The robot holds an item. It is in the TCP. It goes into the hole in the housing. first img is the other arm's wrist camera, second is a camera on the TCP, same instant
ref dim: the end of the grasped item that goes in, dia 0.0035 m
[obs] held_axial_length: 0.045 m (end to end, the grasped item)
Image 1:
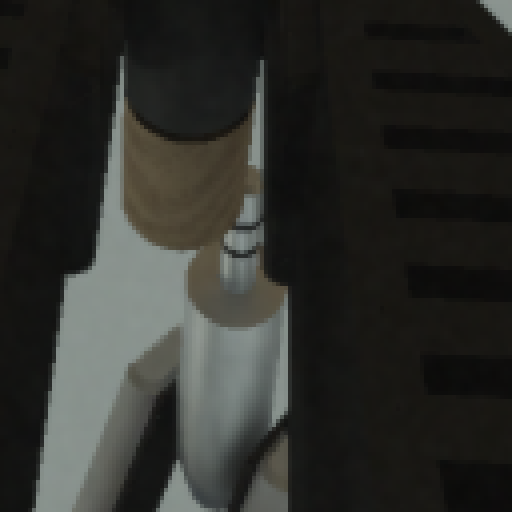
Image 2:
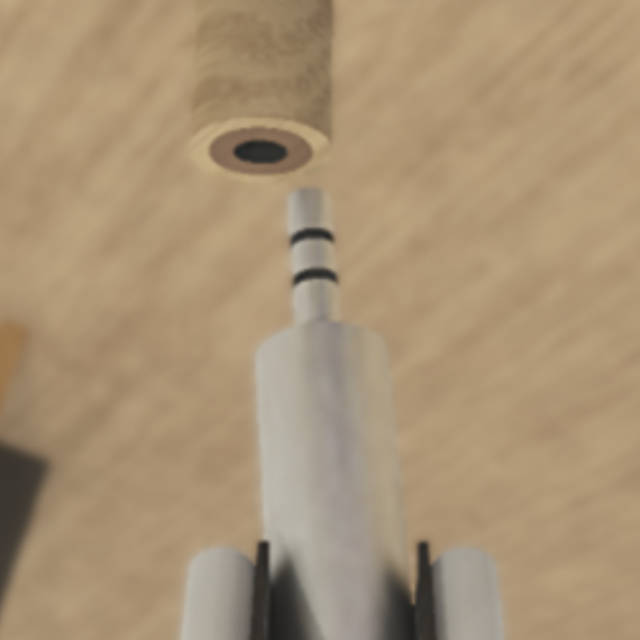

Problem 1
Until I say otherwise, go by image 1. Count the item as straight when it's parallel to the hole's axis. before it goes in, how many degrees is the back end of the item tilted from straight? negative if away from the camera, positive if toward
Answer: +8°
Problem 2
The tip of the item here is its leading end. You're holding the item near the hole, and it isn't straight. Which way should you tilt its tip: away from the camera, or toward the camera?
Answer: toward
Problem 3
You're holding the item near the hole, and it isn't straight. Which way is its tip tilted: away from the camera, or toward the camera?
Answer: away
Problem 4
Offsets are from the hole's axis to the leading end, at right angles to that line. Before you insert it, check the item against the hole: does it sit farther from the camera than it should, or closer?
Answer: Farther
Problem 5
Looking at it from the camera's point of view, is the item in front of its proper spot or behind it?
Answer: behind
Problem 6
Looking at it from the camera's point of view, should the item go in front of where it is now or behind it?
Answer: front
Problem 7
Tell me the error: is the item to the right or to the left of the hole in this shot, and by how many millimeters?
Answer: To the right, 6 millimeters
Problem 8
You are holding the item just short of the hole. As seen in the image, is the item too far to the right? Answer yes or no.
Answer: Yes
